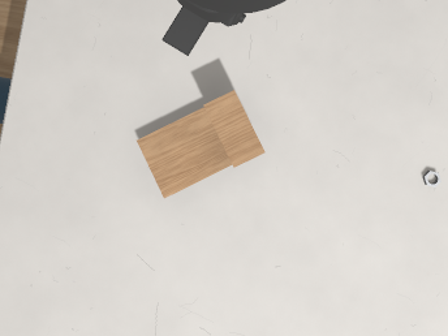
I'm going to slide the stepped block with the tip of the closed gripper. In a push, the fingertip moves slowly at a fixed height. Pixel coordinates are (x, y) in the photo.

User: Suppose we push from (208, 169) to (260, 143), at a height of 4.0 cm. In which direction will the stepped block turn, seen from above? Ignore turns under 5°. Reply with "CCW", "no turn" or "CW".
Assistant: CCW
